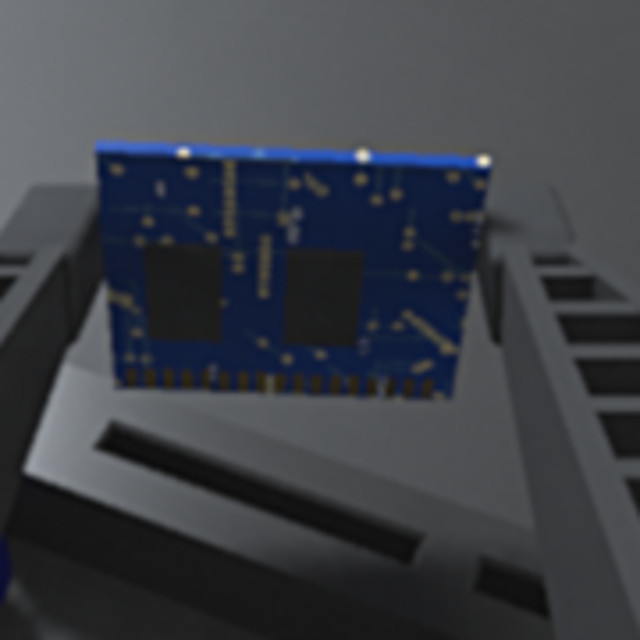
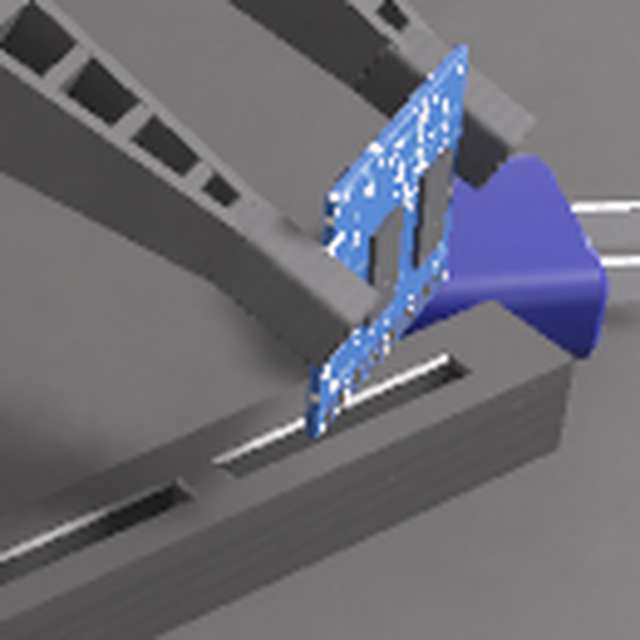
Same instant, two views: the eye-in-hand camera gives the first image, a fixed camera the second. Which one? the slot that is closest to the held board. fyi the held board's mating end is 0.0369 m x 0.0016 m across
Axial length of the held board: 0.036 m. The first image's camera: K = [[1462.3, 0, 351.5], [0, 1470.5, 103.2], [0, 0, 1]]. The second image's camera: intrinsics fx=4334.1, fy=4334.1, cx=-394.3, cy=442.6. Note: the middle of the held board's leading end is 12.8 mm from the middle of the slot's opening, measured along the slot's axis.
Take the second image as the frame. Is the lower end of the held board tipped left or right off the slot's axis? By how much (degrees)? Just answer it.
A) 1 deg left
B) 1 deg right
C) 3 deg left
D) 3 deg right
D
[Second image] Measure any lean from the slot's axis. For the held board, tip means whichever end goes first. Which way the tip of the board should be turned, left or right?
It should be turned to the left.
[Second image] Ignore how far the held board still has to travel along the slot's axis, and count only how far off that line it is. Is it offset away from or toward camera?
Toward
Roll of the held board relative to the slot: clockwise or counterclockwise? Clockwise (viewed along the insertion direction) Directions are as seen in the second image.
counterclockwise
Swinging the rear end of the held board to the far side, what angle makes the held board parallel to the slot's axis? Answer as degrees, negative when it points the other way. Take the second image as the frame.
+1
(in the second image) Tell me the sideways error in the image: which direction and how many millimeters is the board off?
Right, 3 mm
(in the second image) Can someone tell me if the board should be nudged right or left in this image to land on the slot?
It should be nudged left.
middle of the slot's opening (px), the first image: (256, 490)
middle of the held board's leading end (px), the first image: (284, 390)
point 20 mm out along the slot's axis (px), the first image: (251, 374)
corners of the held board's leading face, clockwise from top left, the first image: (116, 378), (451, 390), (451, 402), (114, 389)
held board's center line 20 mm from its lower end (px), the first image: (289, 267)
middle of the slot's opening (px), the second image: (344, 415)
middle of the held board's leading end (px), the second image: (375, 358)
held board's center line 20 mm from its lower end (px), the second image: (387, 228)
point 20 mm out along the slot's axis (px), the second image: (364, 288)
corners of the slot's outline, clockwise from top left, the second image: (219, 460), (447, 358), (466, 372), (237, 475)
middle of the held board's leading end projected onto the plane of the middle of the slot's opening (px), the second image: (362, 439)
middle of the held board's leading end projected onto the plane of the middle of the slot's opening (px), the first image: (285, 462)
